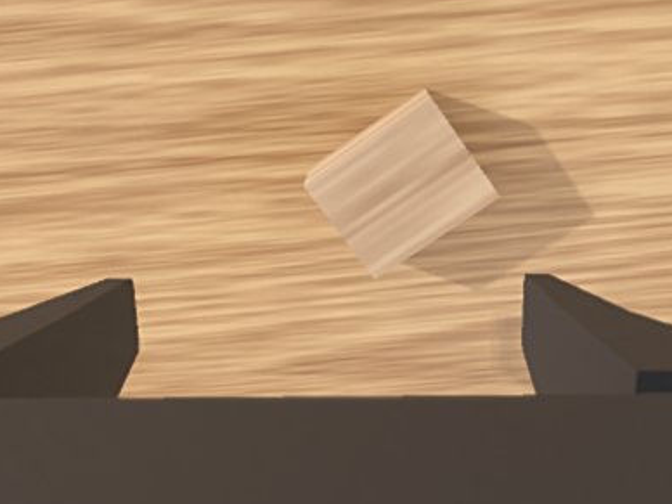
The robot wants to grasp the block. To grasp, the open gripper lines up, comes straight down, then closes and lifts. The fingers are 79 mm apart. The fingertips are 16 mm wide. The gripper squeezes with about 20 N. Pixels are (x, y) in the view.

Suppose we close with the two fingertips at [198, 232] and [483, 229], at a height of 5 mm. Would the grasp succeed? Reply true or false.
false
